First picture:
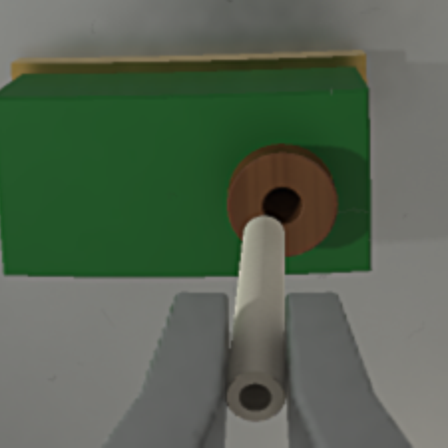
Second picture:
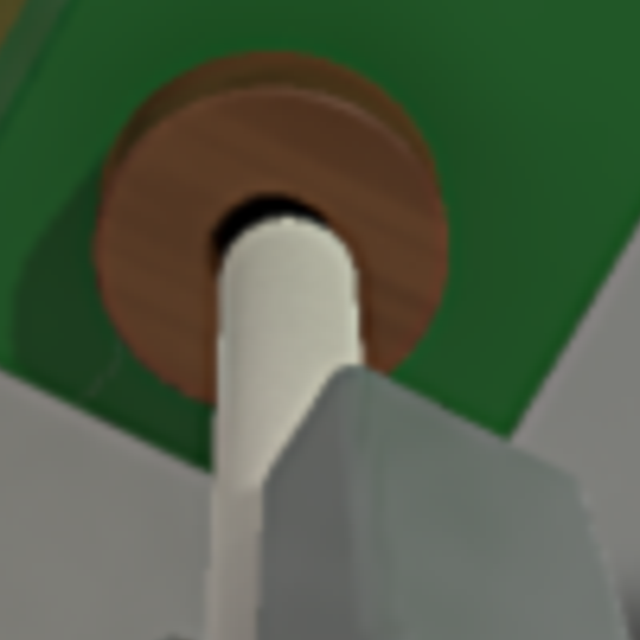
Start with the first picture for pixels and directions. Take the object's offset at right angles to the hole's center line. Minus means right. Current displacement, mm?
3.8 mm
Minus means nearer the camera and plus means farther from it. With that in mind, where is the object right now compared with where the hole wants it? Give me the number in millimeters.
+1.1 mm
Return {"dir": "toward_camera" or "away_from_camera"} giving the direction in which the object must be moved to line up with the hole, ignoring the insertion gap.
{"dir": "toward_camera"}
